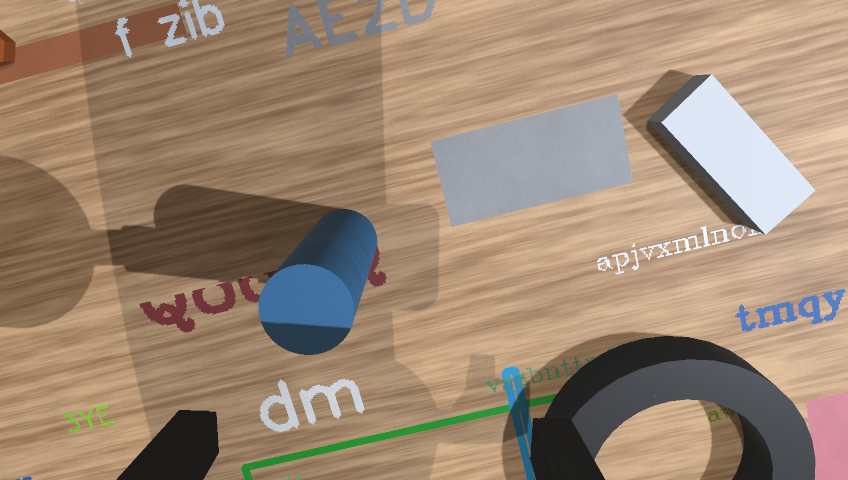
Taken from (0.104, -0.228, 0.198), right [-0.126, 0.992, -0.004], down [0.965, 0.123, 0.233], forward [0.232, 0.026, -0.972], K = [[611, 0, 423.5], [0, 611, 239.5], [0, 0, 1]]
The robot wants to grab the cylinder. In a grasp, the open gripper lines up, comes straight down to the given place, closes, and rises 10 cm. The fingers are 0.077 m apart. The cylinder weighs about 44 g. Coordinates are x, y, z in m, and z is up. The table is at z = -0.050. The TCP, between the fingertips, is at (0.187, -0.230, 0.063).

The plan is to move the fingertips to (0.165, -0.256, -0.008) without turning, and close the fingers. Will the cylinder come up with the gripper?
Yes
